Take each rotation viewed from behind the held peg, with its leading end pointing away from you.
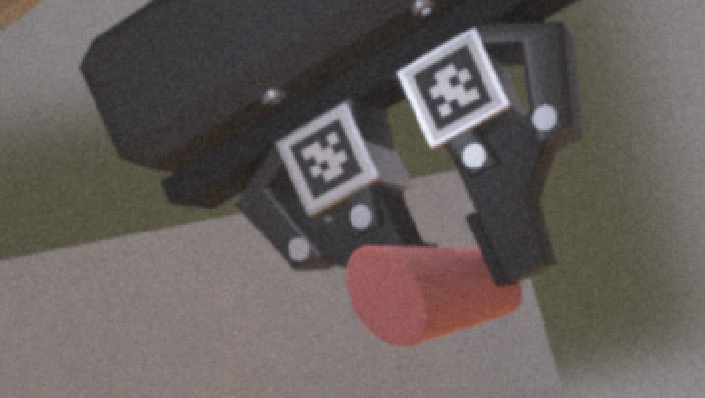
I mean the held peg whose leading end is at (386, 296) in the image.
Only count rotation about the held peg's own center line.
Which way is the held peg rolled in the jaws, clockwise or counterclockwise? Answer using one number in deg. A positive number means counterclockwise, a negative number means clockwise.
-9
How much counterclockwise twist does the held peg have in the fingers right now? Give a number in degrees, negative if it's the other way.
-9
